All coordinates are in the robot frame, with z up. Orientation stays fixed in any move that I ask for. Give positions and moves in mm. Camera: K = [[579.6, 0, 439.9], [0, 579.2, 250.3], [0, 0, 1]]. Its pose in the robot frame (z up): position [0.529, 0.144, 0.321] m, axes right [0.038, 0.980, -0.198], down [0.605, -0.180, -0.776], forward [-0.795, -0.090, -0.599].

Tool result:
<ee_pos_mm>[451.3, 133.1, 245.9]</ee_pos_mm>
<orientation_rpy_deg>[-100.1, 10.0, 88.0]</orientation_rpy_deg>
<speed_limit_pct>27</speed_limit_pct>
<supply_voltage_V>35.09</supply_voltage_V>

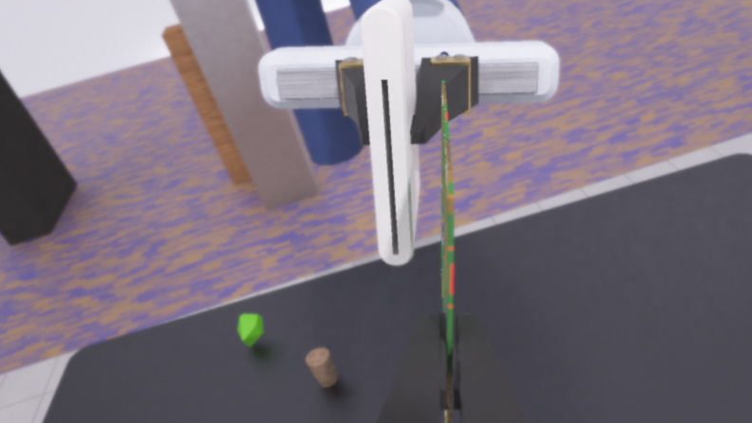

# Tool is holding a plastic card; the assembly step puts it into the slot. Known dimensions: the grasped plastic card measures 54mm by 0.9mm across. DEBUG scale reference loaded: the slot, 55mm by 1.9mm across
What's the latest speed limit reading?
27%
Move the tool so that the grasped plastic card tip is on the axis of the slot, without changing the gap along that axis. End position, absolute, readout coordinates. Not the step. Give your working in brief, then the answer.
Now at [451.3, 133.1, 245.9]
Move by [-0.5, -15.6, 2.6]
x: 451.3 - 0.5 = 450.8
y: 133.1 - 15.6 = 117.5
z: 245.9 + 2.6 = 248.5
Answer: [450.8, 117.5, 248.5]
